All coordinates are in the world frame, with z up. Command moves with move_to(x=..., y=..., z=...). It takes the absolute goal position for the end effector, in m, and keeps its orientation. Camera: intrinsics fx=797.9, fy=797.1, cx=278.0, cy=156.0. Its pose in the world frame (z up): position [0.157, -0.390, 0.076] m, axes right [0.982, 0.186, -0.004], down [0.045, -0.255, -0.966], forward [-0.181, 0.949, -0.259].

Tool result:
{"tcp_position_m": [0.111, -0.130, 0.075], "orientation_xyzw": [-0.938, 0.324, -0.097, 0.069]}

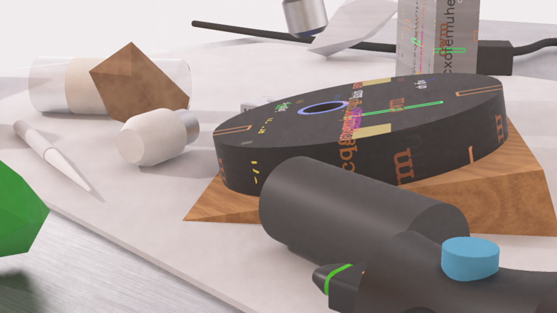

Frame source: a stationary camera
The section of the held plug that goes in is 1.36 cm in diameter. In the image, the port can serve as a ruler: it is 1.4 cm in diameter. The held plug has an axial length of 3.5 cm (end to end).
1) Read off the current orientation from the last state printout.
[-0.938, 0.324, -0.097, 0.069]
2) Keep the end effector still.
move_to(x=0.111, y=-0.130, z=0.075)
